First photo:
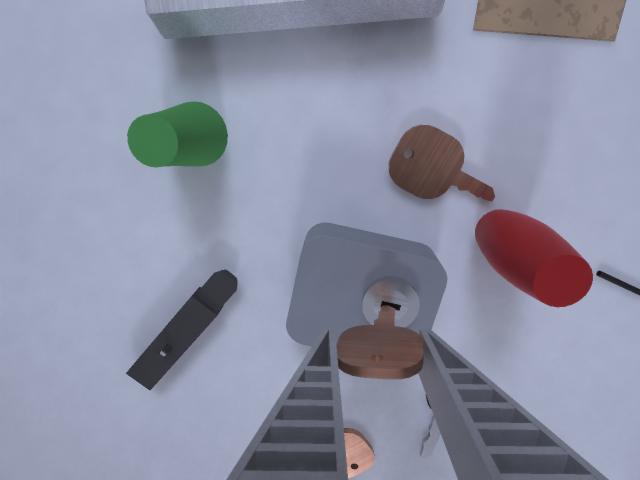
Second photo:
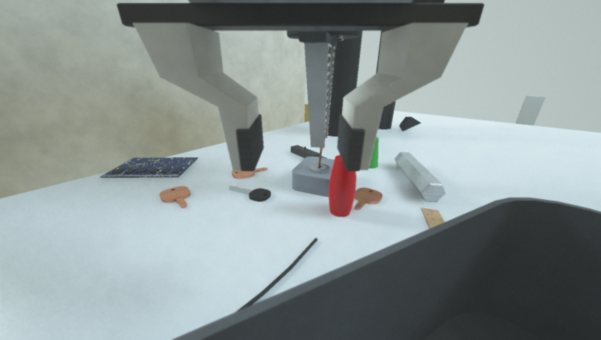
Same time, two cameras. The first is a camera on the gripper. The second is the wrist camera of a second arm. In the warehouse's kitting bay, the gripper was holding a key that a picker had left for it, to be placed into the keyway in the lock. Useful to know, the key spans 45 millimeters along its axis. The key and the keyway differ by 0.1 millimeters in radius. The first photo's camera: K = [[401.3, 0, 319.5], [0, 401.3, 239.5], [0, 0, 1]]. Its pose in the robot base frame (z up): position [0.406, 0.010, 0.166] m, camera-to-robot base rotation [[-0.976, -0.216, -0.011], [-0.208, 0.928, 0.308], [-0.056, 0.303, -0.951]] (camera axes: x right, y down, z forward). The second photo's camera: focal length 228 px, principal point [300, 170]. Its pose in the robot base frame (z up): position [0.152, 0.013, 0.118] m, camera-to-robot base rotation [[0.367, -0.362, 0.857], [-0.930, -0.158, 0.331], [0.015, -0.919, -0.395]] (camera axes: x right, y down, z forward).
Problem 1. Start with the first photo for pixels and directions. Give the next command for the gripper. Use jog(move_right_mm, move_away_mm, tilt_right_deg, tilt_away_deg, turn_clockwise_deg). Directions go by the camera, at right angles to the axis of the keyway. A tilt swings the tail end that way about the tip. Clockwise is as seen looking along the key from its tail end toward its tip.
jog(2.0, -0.1, 9, 5, 16)
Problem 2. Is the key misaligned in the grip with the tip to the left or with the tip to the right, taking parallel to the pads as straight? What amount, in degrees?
13.3° right
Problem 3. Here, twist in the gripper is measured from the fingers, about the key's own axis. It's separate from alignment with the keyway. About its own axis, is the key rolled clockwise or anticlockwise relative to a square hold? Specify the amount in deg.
4.7° anticlockwise
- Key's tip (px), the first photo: [385, 308]
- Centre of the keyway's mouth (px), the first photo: [390, 305]
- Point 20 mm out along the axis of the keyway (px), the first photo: [397, 332]
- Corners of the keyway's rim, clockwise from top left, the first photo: [382, 300], [401, 305], [399, 310], [380, 306]
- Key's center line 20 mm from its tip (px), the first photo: [382, 332]
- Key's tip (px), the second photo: [319, 165]
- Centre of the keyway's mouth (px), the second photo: [319, 167]
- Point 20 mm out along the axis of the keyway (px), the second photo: [320, 149]
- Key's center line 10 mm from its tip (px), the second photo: [320, 156]
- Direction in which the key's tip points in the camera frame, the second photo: [-0.09, 0.97, 0.25]
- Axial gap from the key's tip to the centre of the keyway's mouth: 0.9 mm
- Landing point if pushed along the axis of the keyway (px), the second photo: [319, 166]
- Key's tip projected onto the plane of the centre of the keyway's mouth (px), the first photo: [385, 307]
